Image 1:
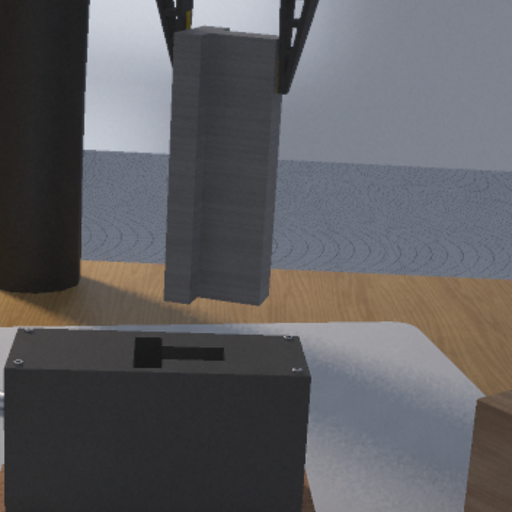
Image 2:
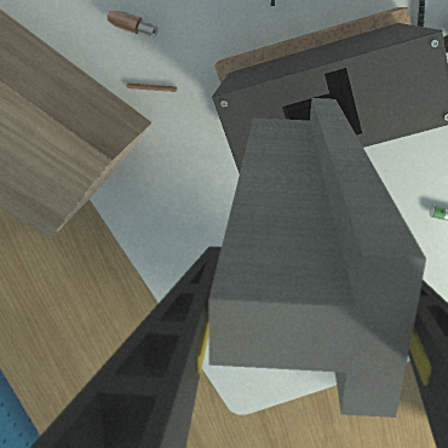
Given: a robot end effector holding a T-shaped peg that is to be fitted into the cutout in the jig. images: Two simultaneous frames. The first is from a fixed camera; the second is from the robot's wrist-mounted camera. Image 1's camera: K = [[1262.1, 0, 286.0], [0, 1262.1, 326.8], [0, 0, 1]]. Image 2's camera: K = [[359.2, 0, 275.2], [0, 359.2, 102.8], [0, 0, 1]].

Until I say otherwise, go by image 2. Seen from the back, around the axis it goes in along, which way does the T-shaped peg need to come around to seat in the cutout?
Counterclockwise
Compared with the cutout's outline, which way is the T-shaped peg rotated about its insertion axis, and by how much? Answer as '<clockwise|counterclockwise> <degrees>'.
clockwise 19
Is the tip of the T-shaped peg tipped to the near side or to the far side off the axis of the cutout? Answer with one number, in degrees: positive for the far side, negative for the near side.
0
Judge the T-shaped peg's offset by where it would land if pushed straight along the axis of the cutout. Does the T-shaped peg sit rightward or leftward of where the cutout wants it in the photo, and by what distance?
Leftward, 17.1 mm
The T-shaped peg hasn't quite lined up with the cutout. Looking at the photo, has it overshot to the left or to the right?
It has overshot to the left.
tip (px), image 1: [220, 294]
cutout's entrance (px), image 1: [179, 353]
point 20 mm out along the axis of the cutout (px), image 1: [181, 310]
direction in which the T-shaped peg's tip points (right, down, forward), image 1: [-0.07, 0.95, 0.32]
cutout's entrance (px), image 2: [320, 110]
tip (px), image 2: [292, 135]
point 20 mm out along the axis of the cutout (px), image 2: [324, 122]
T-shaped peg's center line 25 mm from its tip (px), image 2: [294, 155]
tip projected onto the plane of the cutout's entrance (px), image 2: [290, 117]
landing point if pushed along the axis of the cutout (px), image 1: [218, 354]
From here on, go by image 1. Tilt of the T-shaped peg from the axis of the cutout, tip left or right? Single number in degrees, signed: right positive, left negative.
0
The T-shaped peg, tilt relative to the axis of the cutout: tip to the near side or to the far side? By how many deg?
0°
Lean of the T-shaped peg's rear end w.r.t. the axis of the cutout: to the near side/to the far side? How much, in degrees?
0°
